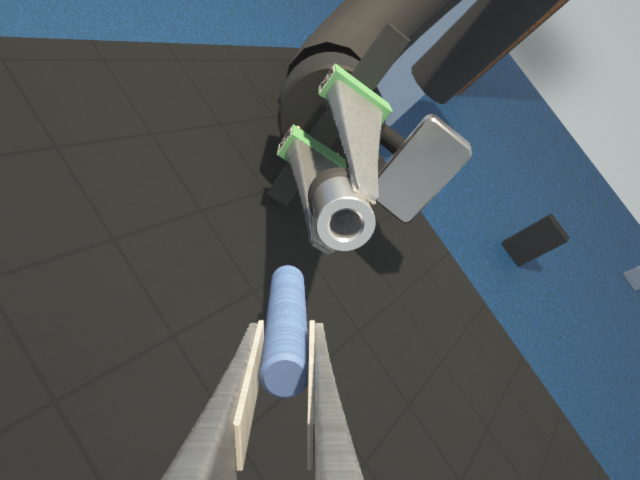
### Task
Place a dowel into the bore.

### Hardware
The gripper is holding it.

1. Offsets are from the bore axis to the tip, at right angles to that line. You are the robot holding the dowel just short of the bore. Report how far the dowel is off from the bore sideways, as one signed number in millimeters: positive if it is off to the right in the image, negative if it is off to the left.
-25.0 mm
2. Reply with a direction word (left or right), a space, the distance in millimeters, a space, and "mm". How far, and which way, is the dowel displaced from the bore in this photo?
left 25.0 mm
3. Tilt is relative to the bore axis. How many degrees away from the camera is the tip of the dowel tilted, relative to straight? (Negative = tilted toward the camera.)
12°
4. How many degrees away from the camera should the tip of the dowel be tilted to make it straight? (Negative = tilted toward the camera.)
-12°
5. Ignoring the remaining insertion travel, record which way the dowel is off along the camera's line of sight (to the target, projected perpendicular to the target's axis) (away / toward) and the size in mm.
Away, 13.3 mm
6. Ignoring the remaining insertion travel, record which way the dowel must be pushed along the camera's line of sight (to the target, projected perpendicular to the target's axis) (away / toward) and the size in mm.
Toward, 13.3 mm
